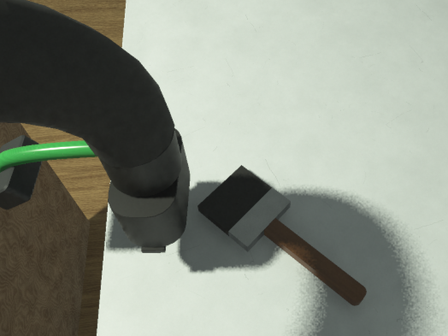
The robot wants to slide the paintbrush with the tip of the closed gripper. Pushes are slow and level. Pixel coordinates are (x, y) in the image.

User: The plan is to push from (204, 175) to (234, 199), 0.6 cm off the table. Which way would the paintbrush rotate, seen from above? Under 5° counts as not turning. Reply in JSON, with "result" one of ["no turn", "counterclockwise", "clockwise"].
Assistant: {"result": "no turn"}

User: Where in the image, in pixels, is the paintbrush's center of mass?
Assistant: (267, 224)
